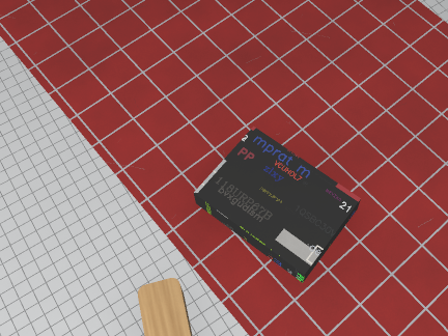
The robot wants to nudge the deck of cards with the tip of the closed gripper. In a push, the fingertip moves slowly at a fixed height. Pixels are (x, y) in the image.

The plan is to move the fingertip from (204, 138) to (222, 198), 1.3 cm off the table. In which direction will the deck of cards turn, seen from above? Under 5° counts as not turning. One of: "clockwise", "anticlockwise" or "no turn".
anticlockwise
